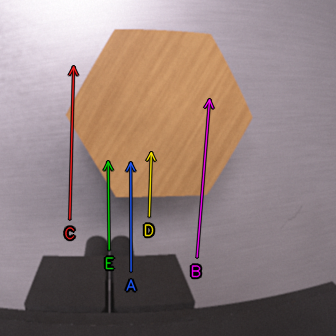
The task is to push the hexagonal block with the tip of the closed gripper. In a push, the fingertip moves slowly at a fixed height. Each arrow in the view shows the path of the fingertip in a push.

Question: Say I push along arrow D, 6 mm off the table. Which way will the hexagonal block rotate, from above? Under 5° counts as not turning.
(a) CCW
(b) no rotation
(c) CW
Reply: b
